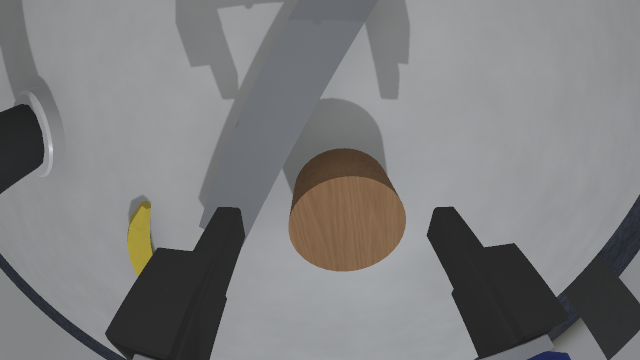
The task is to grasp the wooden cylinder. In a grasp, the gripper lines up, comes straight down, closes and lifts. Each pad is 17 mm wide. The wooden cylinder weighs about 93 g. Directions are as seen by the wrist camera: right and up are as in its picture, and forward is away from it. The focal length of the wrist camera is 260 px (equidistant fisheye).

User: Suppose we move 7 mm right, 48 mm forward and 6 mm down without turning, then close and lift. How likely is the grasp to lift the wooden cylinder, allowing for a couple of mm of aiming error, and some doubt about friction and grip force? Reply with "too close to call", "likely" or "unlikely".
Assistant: likely

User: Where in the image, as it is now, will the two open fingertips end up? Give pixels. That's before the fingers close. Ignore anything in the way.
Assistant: (276, 219) and (409, 218)

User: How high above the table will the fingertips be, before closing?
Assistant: 27 mm

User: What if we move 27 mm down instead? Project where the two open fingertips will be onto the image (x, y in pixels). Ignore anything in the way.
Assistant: (246, 278) and (425, 275)

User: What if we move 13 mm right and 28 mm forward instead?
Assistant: (280, 214) and (429, 213)

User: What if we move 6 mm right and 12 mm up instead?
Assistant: (255, 194) and (440, 194)

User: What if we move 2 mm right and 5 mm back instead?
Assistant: (244, 223) and (436, 222)
